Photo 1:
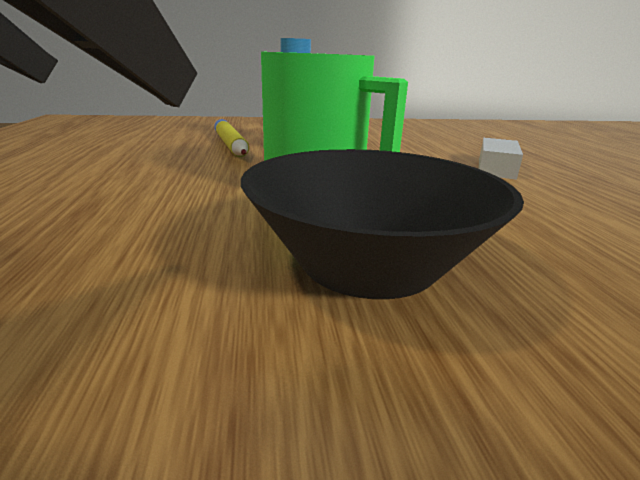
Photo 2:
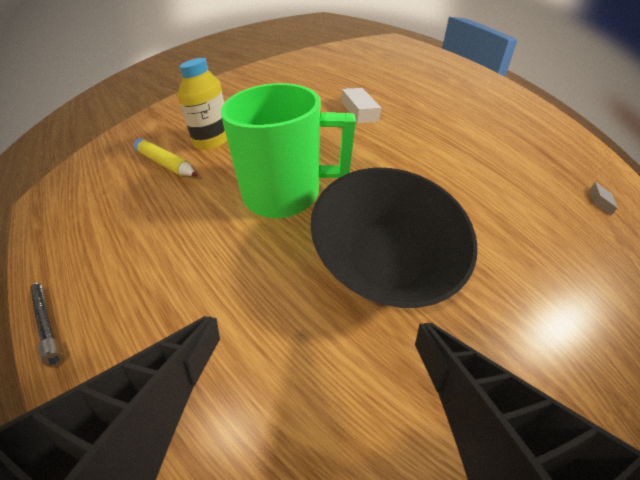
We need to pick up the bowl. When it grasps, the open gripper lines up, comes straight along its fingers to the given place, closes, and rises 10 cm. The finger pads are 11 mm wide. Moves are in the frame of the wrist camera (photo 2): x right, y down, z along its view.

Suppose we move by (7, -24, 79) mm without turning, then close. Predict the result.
It swings in the fingers, since they grip too far from its center of mass.

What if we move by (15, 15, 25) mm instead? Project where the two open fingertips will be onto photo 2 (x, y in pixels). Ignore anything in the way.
(266, 344) and (425, 344)

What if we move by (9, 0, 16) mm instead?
(249, 319) and (423, 321)

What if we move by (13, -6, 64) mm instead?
(274, 288) and (402, 291)

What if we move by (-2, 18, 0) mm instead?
(218, 367) and (408, 373)
